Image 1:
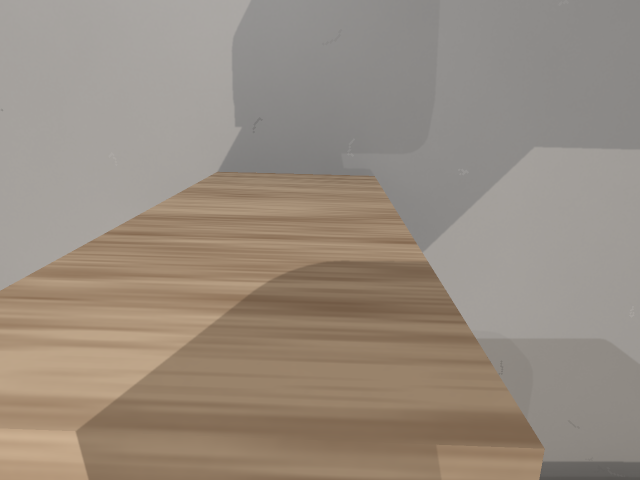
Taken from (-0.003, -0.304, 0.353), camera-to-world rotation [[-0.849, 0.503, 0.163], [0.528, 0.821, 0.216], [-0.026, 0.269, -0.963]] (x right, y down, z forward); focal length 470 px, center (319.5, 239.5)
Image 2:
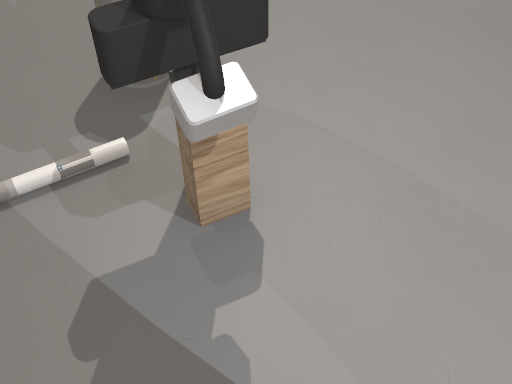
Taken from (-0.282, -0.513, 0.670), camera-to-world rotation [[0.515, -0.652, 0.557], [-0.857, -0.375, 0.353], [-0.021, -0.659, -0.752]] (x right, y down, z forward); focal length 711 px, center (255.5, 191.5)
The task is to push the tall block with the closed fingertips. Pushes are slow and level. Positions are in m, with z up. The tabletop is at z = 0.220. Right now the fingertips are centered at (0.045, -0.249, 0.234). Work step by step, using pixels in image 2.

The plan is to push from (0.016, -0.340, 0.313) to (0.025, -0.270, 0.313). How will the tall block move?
Center of mass: (214, 158)
Path: (275, 157) to (199, 115)
The push is 0.093 m up, and the edge of the base is 0.017 m past the center of mass.
Tipping takes table friction over about 0.2, and most tables have more.
Answer: It starts to tip over.
